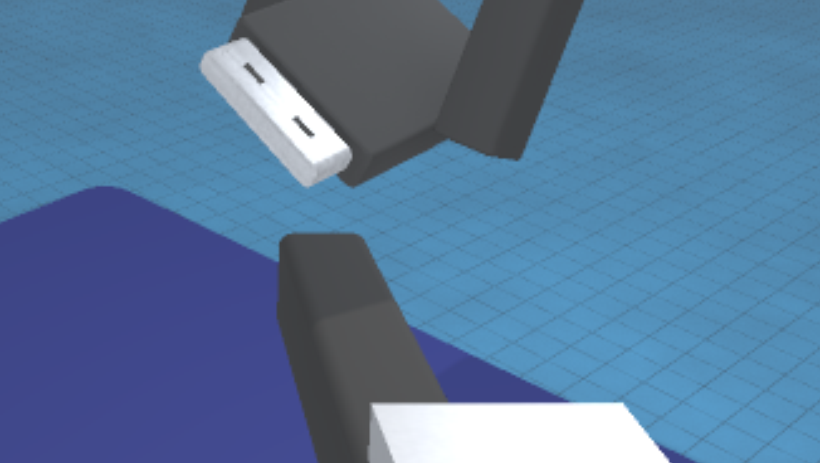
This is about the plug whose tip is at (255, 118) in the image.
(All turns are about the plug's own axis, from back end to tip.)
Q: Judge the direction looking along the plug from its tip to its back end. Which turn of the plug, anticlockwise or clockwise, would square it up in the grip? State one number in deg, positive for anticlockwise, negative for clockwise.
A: 23

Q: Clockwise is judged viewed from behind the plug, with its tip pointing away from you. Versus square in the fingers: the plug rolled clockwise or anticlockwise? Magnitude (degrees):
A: 23 degrees anticlockwise

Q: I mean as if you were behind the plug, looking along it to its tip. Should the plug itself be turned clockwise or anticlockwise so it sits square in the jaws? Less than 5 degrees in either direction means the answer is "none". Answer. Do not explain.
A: clockwise
